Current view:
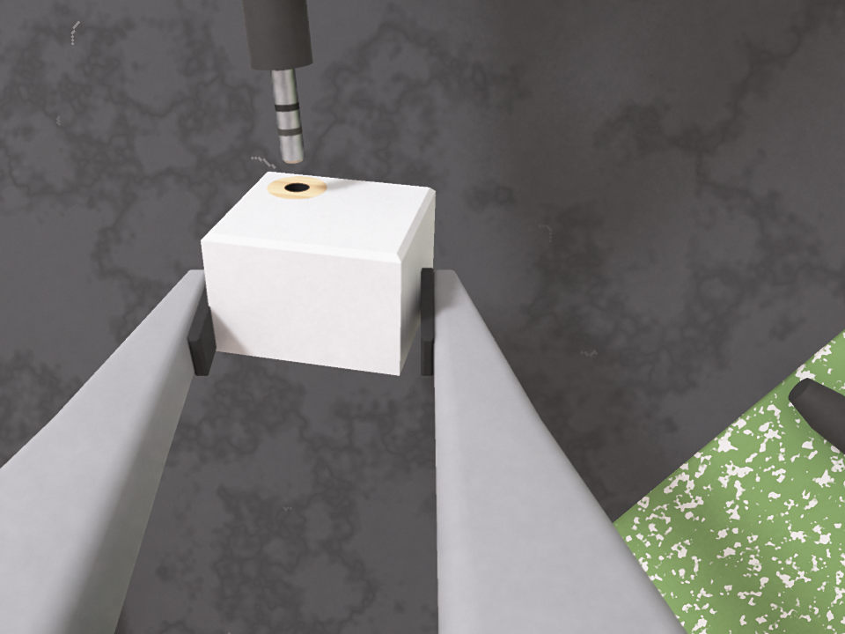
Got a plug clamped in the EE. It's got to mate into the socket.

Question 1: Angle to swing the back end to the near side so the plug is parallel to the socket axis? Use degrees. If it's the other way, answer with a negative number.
5
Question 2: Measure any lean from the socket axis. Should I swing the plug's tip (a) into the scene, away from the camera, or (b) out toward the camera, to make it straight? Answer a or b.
a
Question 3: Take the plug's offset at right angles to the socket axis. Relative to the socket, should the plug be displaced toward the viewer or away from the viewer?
Away from the viewer
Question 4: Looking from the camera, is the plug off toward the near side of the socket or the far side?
Near side
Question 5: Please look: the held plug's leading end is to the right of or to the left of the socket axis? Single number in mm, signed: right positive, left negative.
-0.3
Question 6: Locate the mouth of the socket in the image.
x=297, y=187
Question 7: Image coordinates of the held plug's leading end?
x=293, y=161
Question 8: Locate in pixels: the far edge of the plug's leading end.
x=293, y=159
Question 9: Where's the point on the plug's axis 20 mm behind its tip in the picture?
x=276, y=20
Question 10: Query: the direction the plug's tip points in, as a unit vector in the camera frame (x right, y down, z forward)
[0.05, 0.90, 0.44]
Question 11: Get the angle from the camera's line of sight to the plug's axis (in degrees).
75°
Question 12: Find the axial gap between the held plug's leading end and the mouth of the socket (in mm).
5.4 mm
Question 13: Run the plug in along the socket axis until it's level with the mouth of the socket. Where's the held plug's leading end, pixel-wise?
x=295, y=194
